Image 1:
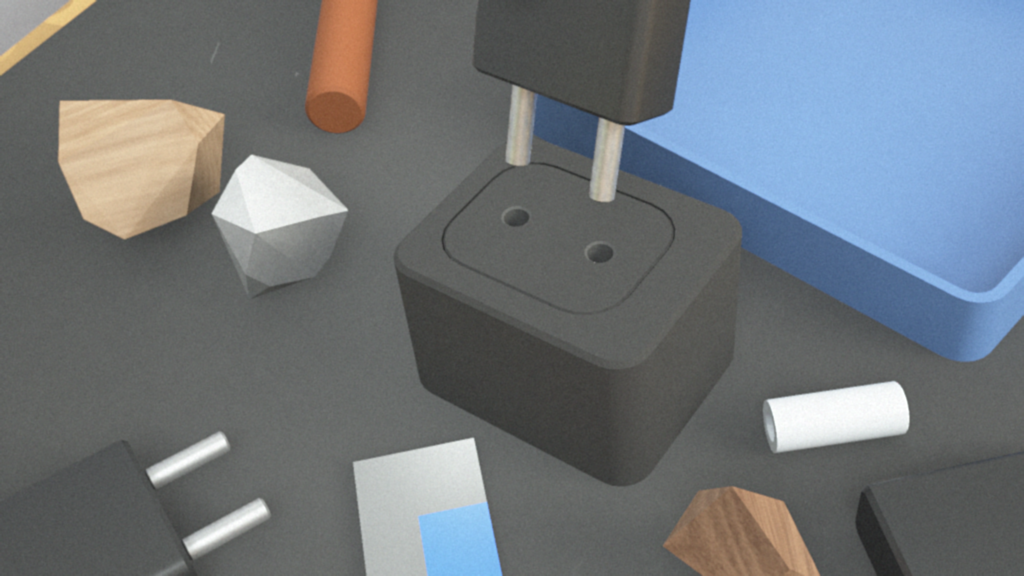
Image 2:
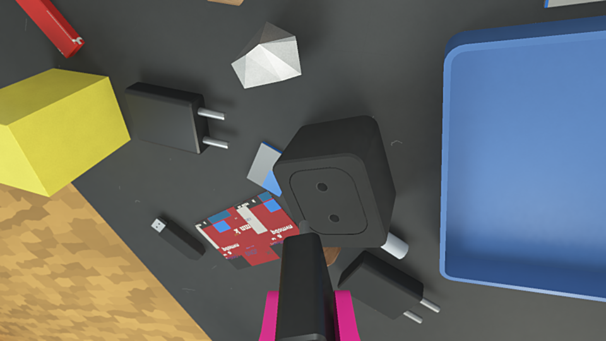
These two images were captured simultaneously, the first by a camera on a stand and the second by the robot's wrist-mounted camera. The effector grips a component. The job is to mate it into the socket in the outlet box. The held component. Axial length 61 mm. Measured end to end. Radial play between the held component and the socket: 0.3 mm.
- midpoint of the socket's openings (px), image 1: (557, 233)
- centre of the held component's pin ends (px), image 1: (558, 180)
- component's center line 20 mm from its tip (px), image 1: (571, 69)
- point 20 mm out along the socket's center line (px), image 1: (550, 152)
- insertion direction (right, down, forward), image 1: [0.08, 0.69, 0.72]
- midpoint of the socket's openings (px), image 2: (328, 203)
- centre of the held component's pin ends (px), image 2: (309, 240)
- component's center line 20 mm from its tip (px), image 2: (309, 274)
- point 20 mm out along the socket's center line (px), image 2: (315, 233)
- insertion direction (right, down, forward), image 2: [0.33, -0.56, 0.76]
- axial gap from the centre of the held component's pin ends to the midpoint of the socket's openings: 19.3 mm
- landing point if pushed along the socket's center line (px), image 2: (321, 211)
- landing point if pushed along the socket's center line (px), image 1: (564, 259)

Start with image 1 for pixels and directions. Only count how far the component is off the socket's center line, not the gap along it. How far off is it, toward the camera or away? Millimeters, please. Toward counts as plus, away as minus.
+6.9 mm

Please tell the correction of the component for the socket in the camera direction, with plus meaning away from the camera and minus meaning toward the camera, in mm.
+6.9 mm

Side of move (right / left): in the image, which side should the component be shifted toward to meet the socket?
Left

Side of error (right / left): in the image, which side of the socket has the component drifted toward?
Right

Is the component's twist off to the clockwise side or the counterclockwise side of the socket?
clockwise

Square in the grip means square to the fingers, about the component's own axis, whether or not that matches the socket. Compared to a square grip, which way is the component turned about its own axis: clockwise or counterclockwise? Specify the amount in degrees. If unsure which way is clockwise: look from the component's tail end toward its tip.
11 degrees counterclockwise

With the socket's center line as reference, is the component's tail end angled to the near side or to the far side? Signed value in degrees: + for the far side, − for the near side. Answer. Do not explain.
+19

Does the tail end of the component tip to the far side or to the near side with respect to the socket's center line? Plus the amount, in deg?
19 degrees to the far side

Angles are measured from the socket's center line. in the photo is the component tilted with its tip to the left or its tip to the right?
left

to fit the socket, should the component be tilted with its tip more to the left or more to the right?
right
